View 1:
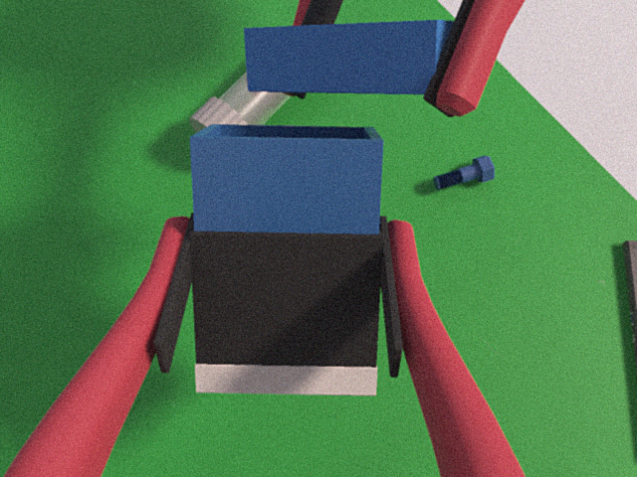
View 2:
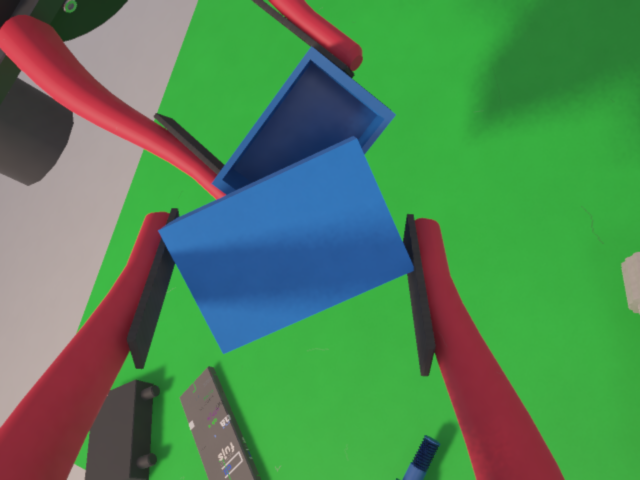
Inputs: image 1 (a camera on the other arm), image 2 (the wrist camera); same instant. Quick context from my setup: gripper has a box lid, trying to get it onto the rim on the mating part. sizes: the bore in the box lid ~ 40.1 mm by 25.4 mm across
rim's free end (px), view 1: [289, 131]
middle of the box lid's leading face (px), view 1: [361, 88]
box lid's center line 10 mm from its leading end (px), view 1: [361, 43]
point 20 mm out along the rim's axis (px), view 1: [290, 37]
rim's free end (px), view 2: [302, 149]
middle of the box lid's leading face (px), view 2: [290, 236]
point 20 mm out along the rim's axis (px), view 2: [298, 160]
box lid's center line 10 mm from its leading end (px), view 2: [288, 246]
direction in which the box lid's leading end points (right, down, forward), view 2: [0.00, -0.21, 0.98]
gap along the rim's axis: 9 mm
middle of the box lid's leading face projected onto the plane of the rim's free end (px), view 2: [292, 227]
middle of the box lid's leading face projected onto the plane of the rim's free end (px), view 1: [360, 127]

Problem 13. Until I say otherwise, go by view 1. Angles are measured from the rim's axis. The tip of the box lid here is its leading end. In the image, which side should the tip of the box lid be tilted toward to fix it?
Left

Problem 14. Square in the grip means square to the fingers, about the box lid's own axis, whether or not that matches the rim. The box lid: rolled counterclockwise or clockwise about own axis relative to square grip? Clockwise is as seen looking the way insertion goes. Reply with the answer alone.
counterclockwise

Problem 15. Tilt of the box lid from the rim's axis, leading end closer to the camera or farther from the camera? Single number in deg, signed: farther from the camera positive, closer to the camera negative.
1

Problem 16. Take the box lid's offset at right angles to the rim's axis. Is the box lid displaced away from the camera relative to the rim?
Yes

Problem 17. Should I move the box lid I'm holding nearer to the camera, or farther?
I should move it nearer.

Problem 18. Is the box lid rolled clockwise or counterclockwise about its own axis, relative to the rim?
clockwise
